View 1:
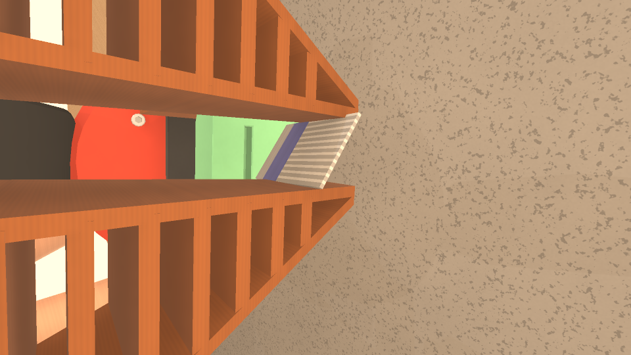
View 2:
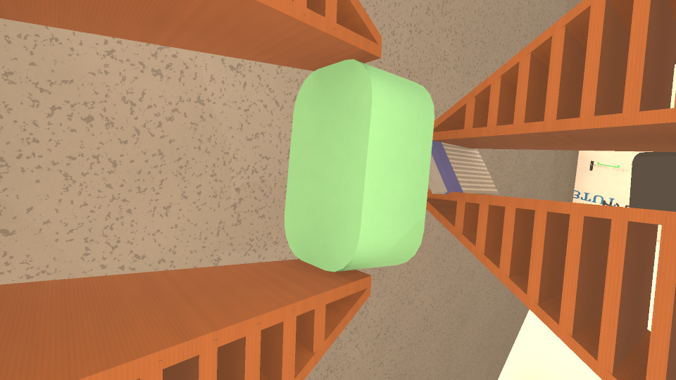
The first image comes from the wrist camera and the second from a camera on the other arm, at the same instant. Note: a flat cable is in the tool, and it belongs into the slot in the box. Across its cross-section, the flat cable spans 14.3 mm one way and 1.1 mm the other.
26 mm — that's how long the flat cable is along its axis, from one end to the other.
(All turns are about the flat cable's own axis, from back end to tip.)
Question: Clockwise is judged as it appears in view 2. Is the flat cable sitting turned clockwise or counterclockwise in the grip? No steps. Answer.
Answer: Counterclockwise

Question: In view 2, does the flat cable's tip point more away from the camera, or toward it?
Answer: Toward

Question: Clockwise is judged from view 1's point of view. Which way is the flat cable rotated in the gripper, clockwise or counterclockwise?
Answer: Clockwise

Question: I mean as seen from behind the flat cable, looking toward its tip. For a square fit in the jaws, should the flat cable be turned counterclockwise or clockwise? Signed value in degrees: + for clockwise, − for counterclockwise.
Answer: -31
